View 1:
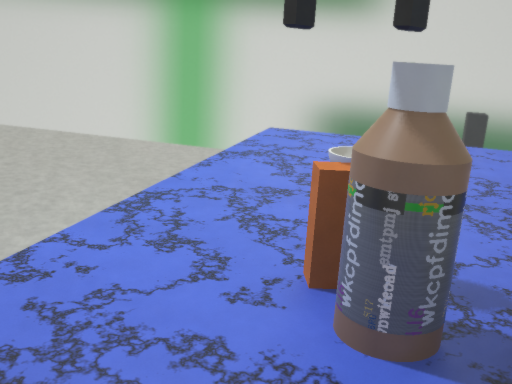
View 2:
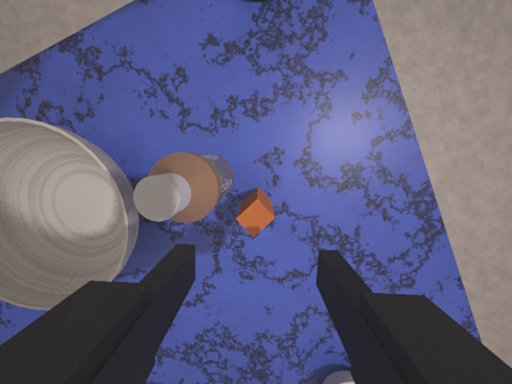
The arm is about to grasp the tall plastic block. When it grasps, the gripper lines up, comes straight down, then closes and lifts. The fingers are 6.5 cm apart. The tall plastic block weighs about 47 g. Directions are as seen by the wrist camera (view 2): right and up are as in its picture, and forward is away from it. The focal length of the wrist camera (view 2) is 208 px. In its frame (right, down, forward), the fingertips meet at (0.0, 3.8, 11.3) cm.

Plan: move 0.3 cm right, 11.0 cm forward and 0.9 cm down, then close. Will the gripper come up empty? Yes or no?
Yes

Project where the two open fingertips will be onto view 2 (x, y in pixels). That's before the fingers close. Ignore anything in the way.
(229, 234) and (289, 236)

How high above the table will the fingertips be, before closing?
5.2 cm

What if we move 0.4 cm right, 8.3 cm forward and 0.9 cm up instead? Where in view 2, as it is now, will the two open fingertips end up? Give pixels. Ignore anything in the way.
(225, 222) and (294, 224)

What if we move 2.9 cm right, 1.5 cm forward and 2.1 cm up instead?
(249, 218) and (355, 222)
